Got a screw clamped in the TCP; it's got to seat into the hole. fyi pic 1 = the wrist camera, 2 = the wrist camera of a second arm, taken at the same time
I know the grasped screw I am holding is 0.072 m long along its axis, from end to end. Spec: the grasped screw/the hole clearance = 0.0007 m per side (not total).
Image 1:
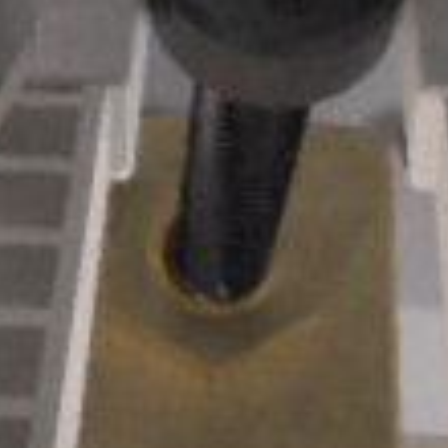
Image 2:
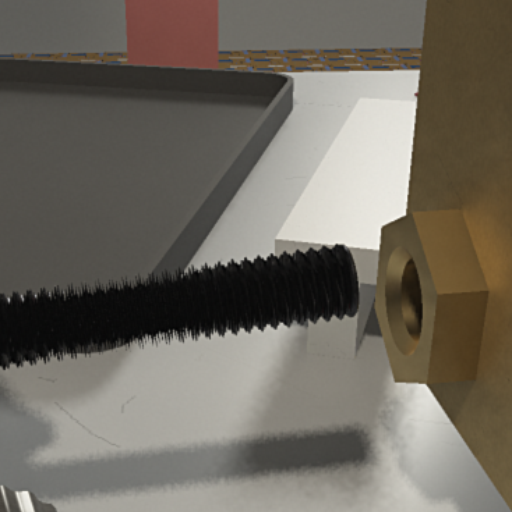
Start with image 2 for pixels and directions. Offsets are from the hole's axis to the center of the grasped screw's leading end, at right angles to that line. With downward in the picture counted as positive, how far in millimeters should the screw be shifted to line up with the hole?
+4 mm

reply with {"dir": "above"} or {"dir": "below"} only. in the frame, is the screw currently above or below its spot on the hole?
{"dir": "above"}

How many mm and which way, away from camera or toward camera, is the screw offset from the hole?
2 mm toward the camera.

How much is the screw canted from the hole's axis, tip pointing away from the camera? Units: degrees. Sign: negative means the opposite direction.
-2

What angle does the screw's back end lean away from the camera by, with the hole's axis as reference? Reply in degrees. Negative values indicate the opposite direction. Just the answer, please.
2

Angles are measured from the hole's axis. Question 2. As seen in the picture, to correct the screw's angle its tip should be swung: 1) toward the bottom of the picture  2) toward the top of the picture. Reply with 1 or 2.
1

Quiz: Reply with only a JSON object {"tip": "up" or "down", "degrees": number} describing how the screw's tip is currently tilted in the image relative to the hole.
{"tip": "up", "degrees": 4}
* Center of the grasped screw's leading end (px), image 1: [220, 259]
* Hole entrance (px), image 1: [216, 247]
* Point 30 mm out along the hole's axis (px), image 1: [234, 162]
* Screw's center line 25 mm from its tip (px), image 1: [237, 169]
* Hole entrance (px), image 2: [402, 301]
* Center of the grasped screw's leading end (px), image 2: [349, 280]
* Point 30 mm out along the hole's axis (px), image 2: [215, 315]
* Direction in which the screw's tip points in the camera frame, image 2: [0.99, -0.15, 0.08]
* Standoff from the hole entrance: 9 mm
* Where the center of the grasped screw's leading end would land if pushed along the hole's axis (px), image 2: [405, 276]
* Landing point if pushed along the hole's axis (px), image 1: [215, 281]
